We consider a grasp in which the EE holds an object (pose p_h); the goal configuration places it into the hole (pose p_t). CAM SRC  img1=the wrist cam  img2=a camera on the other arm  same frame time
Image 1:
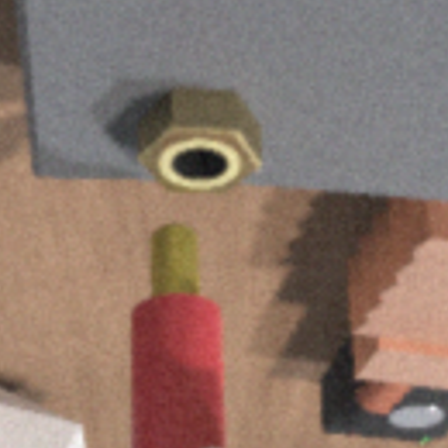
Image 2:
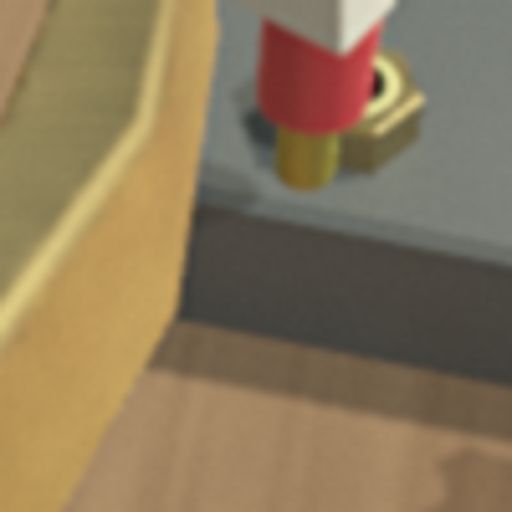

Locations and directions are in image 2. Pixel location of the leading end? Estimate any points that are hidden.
(303, 175)

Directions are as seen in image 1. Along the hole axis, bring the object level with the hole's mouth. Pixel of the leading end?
(174, 230)

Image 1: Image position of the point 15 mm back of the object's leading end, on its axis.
(176, 346)

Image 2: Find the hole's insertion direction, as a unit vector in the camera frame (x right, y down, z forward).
[-0.09, 0.76, 0.65]

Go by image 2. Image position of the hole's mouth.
(354, 83)

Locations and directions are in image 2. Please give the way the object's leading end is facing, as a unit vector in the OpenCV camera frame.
[-0.12, 0.73, 0.67]

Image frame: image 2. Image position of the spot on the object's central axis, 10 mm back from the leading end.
(311, 100)

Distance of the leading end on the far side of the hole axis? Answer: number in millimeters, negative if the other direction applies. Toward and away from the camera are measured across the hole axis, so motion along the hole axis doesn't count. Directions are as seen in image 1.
12.9

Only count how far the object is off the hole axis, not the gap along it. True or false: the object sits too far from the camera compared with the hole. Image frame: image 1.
True

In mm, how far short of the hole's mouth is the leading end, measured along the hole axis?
0.2 mm

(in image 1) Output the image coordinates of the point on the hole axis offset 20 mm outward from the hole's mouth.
(199, 328)

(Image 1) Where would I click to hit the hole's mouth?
(199, 164)

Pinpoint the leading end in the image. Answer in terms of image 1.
(174, 231)

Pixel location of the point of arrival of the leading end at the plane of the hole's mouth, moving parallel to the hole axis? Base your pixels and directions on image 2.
(303, 176)

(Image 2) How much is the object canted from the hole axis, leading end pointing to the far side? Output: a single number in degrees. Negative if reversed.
2
